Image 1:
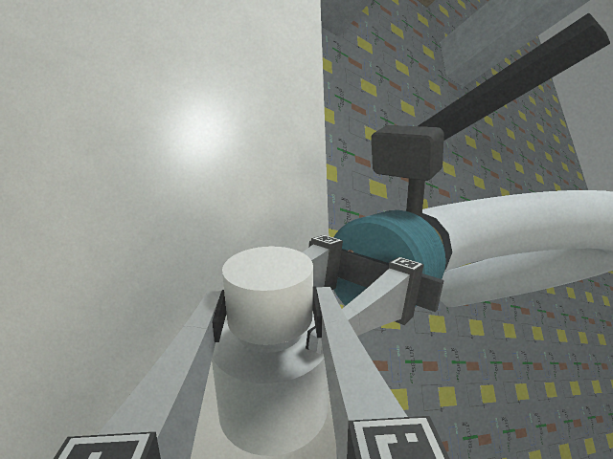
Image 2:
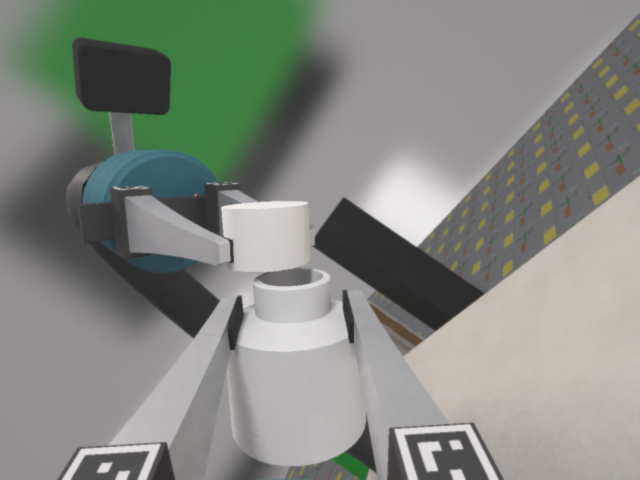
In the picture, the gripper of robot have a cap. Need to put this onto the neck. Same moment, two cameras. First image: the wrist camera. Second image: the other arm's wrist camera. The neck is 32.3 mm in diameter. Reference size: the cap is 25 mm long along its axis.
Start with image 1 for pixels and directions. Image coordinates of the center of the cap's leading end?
(270, 316)
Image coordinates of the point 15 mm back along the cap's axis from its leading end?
(269, 287)
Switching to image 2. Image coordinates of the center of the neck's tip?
(291, 277)
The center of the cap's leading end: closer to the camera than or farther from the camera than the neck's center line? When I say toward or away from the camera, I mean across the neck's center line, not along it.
farther
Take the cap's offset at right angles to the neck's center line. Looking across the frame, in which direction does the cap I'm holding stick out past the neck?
To the left.
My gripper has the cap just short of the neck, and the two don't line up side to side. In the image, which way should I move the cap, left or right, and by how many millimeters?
Right, 9 mm
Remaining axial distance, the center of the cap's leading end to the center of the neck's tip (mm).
5 mm
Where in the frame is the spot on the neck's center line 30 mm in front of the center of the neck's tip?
(287, 205)
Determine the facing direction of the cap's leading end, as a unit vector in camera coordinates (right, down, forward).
[0.04, 0.98, 0.17]
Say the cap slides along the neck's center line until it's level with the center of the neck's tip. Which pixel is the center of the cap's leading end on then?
(269, 272)
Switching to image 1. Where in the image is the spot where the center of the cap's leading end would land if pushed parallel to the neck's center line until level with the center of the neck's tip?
(270, 325)
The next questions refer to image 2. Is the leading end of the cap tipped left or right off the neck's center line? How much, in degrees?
0°
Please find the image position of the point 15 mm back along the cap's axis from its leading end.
(266, 228)
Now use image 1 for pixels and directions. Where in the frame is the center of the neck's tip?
(269, 306)
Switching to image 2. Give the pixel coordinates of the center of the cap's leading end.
(269, 262)
